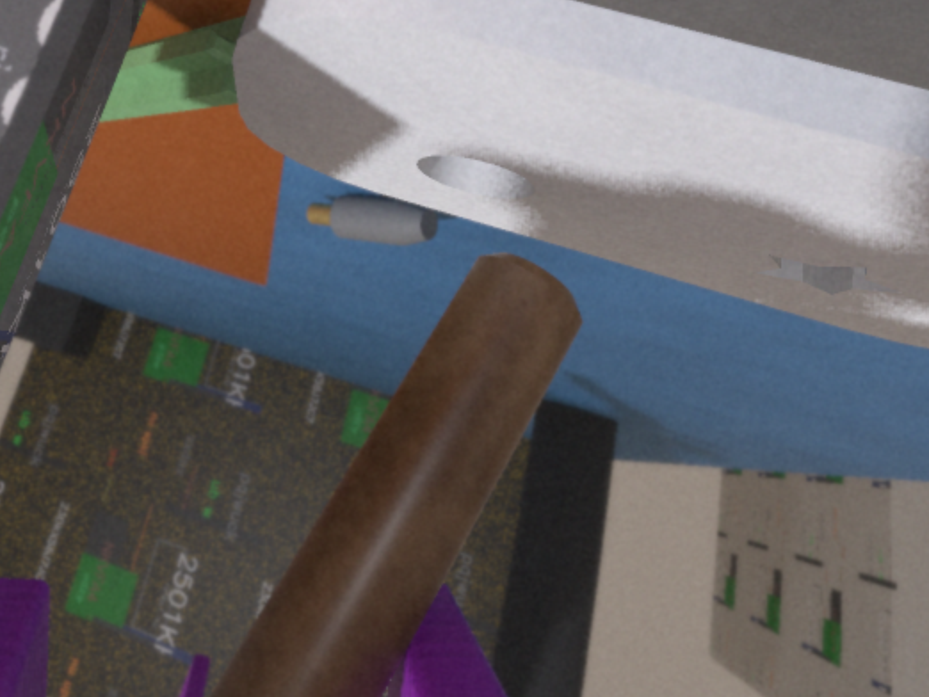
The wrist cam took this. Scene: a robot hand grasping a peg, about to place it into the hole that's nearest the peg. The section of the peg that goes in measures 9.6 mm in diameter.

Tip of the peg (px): [534, 279]
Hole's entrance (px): [474, 177]
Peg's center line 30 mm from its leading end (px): [334, 626]
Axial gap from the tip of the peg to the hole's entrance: 8 mm

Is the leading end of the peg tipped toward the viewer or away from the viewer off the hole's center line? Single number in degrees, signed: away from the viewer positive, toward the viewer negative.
+7.0

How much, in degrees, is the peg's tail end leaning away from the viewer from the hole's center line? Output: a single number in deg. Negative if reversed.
-7.0

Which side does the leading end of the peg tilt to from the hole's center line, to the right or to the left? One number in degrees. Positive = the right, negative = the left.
+18.8

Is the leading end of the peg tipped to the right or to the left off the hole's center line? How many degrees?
Right, 18.8 degrees
